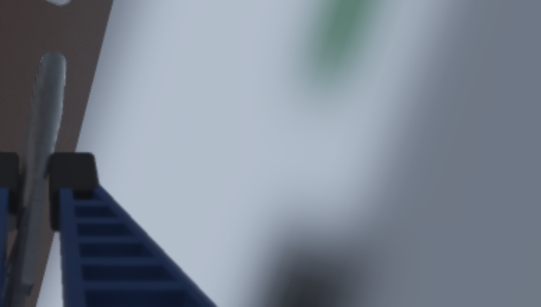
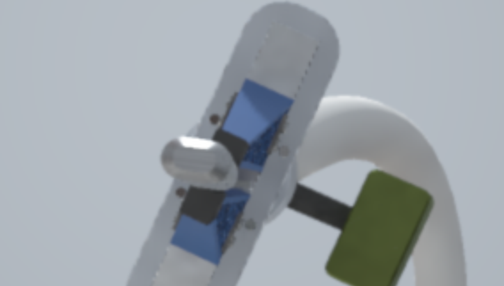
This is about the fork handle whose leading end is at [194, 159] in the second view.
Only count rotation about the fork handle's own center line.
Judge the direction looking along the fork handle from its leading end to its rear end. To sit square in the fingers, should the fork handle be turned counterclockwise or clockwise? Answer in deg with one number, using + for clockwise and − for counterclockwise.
17
